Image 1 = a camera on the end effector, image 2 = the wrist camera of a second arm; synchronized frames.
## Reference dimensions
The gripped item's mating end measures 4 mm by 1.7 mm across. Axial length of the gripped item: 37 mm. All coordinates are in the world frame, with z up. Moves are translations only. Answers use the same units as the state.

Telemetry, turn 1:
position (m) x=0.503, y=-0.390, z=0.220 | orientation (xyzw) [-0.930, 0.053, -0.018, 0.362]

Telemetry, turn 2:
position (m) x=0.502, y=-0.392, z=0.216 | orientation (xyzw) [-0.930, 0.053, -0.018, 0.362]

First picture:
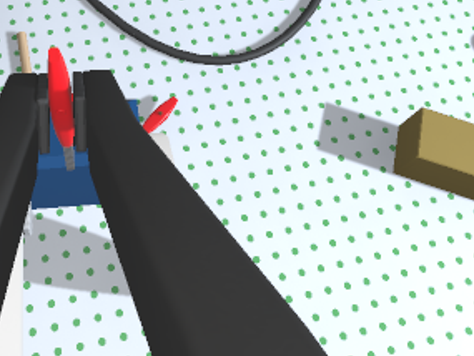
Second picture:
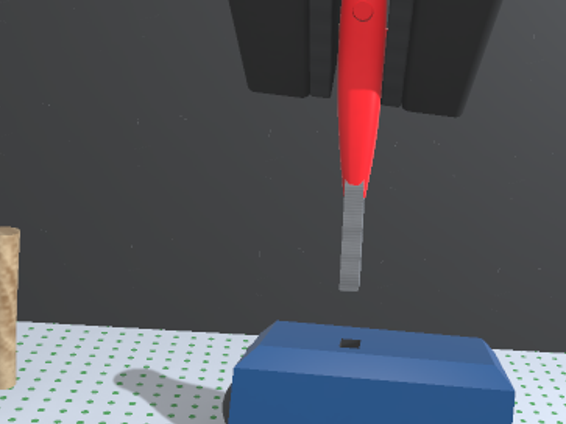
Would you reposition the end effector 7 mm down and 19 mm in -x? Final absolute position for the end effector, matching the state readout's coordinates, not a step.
x=0.483, y=-0.392, z=0.209
